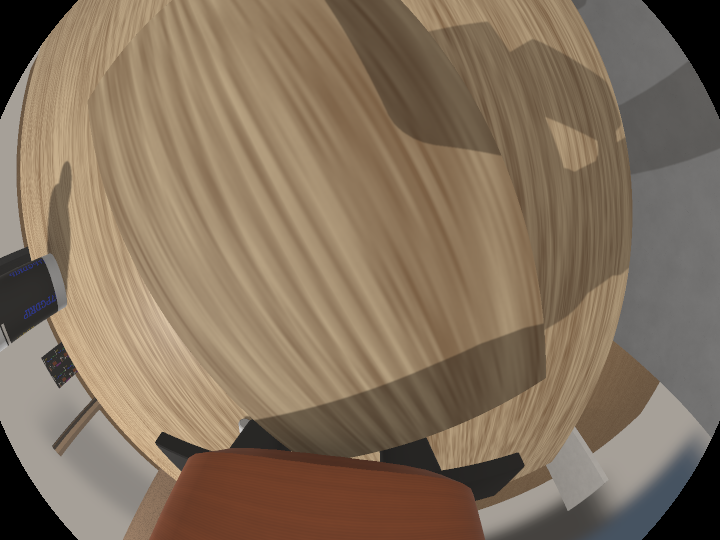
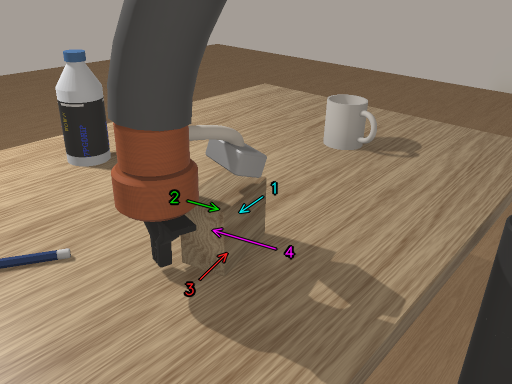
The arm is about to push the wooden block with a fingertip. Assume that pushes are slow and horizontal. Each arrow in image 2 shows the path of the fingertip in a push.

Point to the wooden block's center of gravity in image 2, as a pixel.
(225, 219)
